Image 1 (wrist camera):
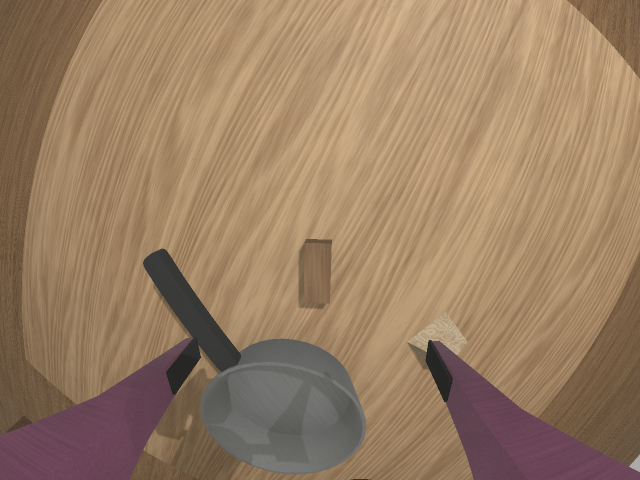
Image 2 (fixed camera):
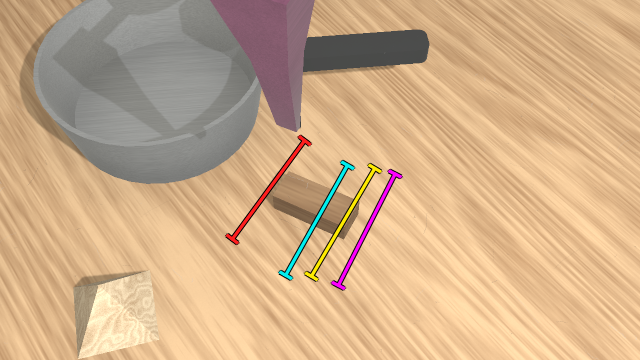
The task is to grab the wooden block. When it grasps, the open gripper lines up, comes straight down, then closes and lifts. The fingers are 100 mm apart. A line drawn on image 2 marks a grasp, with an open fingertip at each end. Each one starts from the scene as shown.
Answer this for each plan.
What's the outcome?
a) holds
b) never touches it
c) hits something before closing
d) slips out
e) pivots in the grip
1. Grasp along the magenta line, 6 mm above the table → b
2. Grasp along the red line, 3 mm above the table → b
